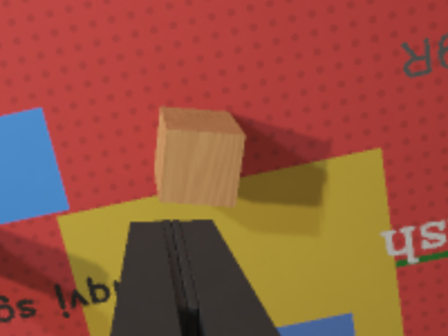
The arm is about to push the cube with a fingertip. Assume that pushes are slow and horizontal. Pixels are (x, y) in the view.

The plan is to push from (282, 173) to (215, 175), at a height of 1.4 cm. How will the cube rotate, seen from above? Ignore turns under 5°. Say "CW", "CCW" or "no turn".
CW
